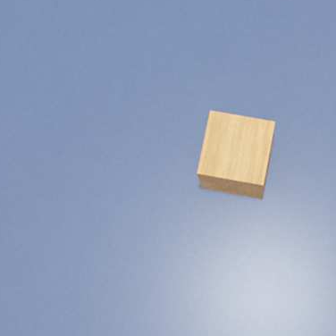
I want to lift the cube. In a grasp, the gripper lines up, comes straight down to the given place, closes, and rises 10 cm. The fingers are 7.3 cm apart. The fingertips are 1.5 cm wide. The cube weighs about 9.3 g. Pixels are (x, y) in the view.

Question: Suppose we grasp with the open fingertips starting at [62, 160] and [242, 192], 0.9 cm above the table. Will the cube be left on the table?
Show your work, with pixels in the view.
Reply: Way in: a finger hits the cube at [249, 166].
Answer: Yes.
